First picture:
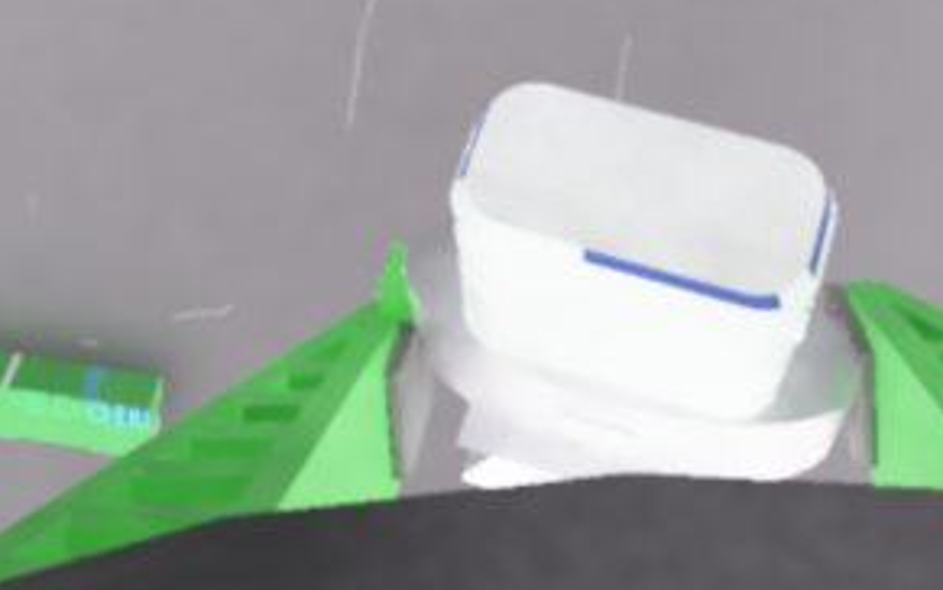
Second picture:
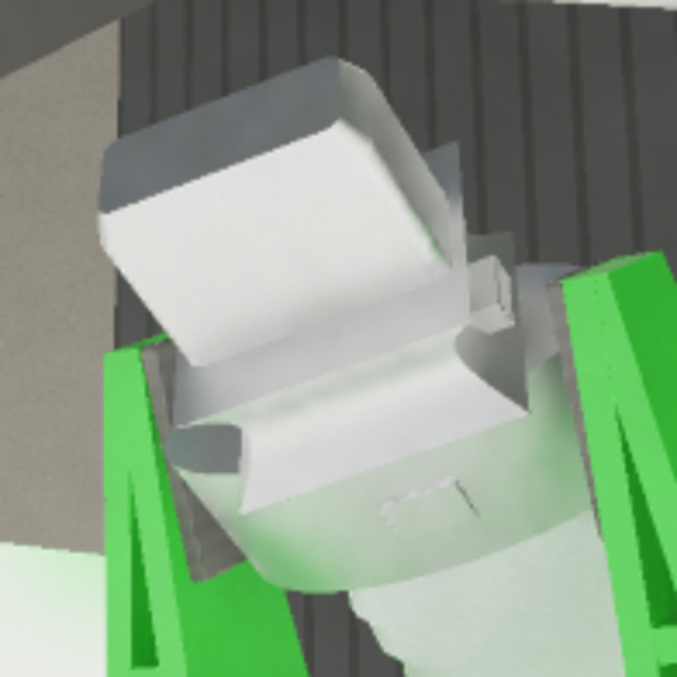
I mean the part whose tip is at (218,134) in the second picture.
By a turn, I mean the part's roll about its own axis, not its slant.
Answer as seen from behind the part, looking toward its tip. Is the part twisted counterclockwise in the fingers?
no
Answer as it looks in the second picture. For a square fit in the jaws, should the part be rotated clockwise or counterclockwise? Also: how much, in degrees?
18° clockwise
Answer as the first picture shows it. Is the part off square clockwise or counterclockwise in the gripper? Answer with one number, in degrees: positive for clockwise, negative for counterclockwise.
18
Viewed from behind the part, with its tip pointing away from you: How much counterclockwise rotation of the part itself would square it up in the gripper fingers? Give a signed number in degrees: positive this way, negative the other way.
18
